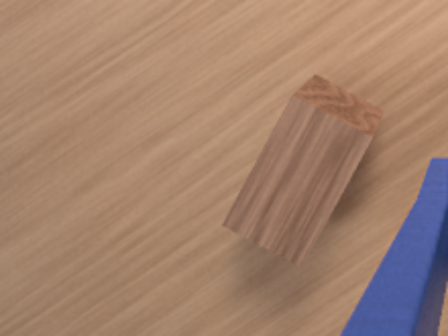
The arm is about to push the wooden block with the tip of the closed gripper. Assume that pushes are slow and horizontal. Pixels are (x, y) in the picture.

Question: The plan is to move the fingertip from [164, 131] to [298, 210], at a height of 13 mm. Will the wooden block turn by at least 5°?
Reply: Yes.
